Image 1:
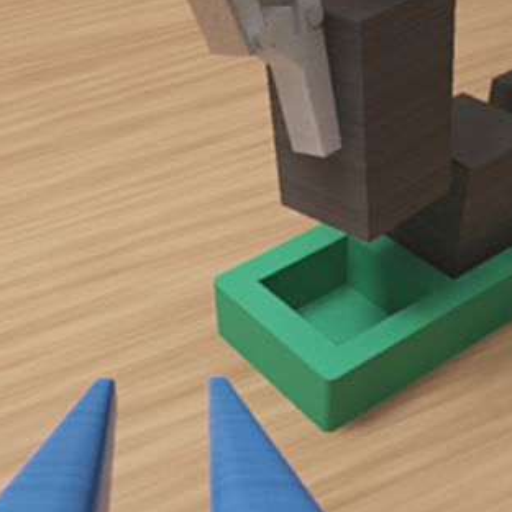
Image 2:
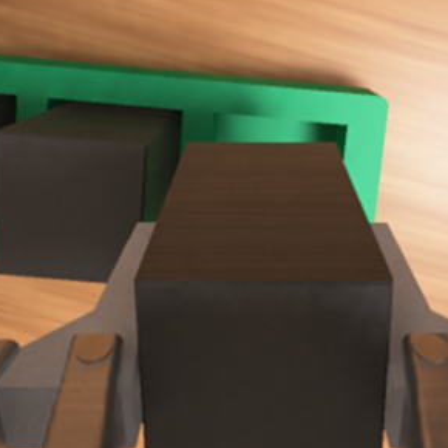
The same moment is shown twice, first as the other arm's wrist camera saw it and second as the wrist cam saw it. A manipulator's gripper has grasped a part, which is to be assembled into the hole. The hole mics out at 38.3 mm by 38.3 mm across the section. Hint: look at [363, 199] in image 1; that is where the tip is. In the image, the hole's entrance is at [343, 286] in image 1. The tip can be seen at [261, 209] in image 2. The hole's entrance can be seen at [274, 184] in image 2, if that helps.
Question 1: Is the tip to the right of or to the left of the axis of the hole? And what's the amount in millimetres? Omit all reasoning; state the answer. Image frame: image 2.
left, 3.6 mm
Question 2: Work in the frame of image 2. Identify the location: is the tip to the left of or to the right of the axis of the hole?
left
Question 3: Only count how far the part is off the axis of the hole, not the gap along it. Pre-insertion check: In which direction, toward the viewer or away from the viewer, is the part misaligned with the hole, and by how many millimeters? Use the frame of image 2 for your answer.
Toward the viewer, 2.9 mm
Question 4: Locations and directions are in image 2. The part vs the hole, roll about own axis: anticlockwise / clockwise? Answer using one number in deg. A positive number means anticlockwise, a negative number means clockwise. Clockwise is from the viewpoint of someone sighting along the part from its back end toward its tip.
5
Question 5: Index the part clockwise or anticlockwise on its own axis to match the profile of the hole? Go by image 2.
clockwise
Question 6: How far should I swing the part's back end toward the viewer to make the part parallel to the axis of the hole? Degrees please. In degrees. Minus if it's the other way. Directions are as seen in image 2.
6
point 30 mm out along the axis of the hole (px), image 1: [347, 206]
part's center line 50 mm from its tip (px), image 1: [357, 25]
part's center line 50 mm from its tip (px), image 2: [263, 348]
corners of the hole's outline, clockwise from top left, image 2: [213, 112], [347, 124], [333, 253], [203, 241]
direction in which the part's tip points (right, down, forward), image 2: [-0.01, -0.25, 0.97]
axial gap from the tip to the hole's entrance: 31.8 mm
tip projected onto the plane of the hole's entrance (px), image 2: [261, 174]
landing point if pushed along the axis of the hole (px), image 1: [358, 284]
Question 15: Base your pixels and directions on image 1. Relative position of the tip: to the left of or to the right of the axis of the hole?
right
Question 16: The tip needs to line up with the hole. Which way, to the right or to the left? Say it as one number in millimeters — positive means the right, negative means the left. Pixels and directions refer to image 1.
-4.5
